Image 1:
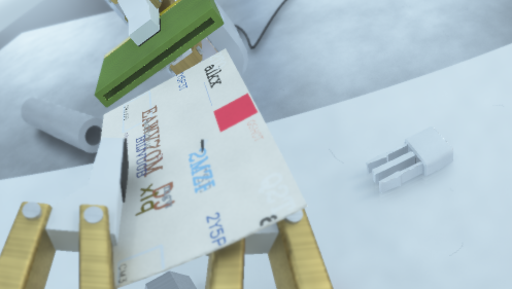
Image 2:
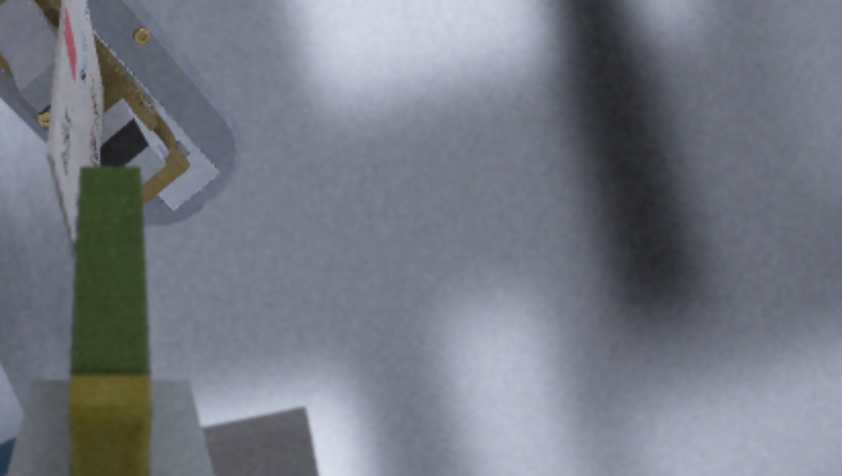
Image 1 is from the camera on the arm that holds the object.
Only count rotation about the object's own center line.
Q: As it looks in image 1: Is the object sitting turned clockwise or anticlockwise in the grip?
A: anticlockwise
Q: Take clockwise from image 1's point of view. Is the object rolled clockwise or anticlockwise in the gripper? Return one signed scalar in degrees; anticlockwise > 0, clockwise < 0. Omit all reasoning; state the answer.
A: 30.4
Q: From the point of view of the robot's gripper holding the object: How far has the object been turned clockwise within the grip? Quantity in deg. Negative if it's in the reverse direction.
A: -30.4
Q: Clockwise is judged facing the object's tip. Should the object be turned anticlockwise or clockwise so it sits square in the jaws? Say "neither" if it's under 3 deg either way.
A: anticlockwise
